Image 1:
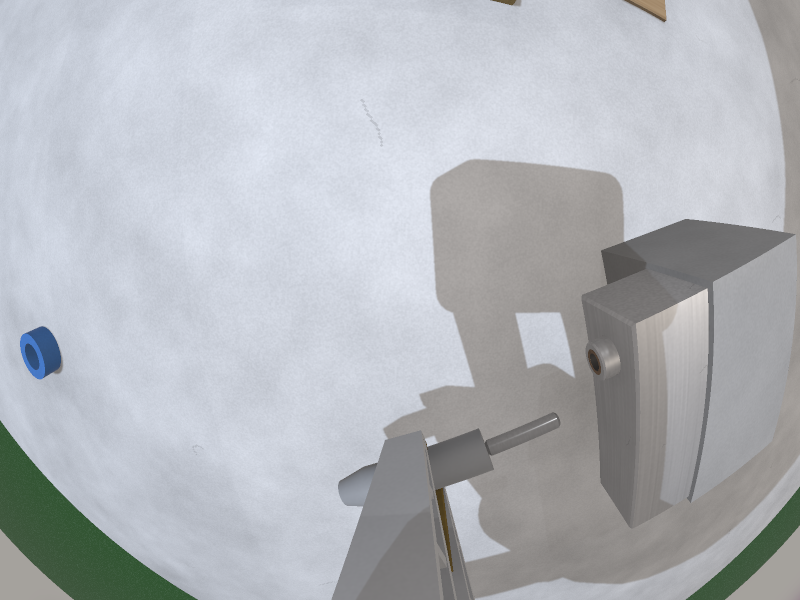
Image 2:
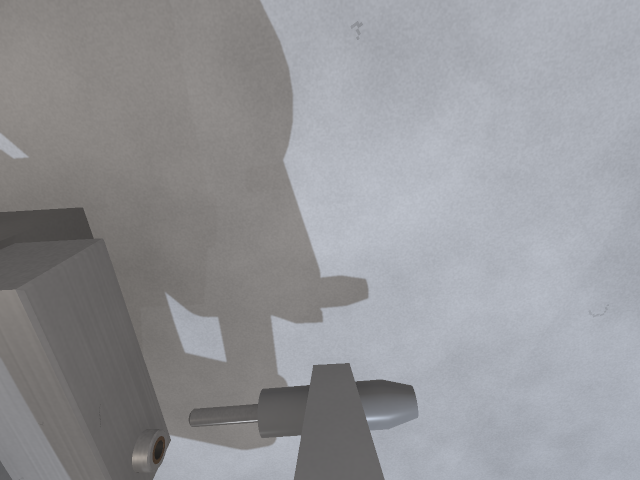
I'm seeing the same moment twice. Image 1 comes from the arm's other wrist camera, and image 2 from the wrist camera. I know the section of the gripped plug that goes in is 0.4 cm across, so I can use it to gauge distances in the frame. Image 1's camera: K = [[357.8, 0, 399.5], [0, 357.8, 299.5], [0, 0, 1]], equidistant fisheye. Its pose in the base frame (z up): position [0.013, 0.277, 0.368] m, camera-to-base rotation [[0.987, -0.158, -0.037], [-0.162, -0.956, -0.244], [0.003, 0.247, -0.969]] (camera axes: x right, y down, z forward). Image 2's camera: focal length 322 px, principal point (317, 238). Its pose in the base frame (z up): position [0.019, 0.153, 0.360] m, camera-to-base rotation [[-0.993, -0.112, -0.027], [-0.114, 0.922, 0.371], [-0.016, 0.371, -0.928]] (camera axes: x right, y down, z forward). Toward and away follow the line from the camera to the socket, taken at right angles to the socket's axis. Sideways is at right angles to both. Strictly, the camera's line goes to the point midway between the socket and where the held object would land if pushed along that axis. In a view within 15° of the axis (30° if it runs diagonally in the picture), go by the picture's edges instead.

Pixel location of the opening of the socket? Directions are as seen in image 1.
(594, 362)
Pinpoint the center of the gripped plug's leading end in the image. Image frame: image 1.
(558, 418)
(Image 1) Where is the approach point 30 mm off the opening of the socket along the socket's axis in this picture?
(469, 410)
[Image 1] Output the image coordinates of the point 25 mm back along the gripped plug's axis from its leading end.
(458, 459)
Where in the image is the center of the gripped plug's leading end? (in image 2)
(191, 418)
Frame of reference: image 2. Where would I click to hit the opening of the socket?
(158, 449)
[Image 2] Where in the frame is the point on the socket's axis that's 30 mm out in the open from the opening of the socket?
(273, 446)
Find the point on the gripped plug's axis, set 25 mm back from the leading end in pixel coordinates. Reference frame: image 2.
(291, 410)
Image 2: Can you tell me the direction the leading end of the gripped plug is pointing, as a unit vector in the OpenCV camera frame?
[-0.99, 0.11, 0.06]
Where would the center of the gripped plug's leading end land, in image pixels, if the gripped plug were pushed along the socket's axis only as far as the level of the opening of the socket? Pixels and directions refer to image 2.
(147, 419)
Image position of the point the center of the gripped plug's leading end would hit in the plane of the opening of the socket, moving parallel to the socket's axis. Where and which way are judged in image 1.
(598, 401)
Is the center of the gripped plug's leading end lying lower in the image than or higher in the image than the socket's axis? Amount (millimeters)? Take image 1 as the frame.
lower, 8.8 mm
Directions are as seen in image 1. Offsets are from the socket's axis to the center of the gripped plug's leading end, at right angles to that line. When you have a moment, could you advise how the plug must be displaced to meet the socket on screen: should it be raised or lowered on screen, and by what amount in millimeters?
Raised, 8.8 mm
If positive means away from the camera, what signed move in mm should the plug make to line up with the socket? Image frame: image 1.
-6.6 mm
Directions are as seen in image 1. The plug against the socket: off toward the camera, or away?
away
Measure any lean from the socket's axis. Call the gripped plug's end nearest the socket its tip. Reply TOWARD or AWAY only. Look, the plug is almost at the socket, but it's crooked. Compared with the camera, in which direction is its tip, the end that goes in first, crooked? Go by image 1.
TOWARD
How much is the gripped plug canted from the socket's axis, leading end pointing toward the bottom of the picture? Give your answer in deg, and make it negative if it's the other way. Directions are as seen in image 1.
-2
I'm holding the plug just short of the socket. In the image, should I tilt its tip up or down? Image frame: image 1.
Down
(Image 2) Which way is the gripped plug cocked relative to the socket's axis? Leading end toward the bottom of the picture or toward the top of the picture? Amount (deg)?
down, 2°
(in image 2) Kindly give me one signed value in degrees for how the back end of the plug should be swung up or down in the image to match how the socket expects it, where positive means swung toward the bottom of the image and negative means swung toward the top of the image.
+2°
